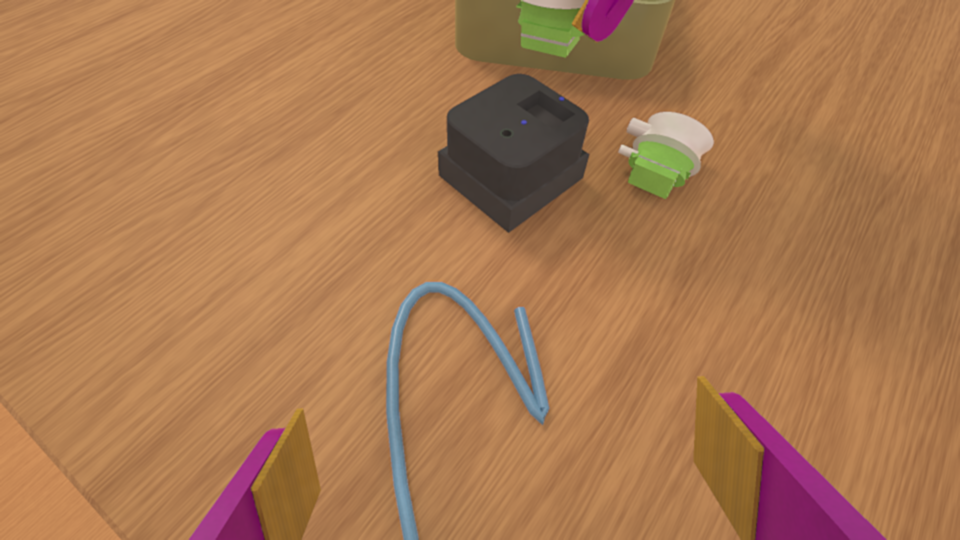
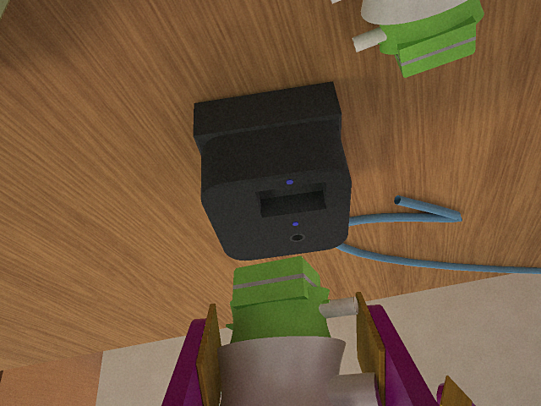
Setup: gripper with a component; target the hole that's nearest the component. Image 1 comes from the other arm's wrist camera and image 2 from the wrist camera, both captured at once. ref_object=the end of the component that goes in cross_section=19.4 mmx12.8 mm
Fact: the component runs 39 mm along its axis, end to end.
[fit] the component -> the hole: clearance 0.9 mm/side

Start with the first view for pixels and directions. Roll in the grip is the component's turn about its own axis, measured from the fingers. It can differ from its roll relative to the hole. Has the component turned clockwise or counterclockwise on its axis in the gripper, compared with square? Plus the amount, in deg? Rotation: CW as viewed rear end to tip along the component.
Counterclockwise, 22°
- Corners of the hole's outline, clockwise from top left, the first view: [516, 104], [539, 90], [575, 114], [552, 129]
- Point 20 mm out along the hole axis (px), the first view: [552, 67]
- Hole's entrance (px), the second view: [292, 200]
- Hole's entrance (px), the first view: [545, 109]

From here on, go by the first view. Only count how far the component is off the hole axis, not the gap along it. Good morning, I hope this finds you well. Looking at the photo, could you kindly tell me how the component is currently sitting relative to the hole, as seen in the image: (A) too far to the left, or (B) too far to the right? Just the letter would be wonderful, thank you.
A

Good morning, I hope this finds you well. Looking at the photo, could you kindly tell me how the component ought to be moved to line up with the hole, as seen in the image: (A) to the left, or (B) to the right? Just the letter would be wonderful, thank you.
B

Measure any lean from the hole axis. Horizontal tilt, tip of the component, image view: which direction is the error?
Right
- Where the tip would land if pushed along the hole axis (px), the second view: [269, 195]
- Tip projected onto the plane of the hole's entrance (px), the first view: [541, 97]

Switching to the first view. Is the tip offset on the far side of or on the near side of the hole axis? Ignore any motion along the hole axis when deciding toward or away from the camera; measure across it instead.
Far side
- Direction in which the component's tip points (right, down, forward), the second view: [0.00, -0.85, 0.53]

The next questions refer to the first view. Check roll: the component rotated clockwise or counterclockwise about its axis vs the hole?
Counterclockwise
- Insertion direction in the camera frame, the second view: [-0.09, -0.82, 0.57]
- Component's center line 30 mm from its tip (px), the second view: [278, 393]
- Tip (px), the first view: [550, 44]
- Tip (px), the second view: [277, 270]
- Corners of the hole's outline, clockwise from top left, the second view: [255, 192], [326, 181], [326, 208], [261, 217]
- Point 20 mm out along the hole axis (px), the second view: [300, 258]
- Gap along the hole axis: 25 mm
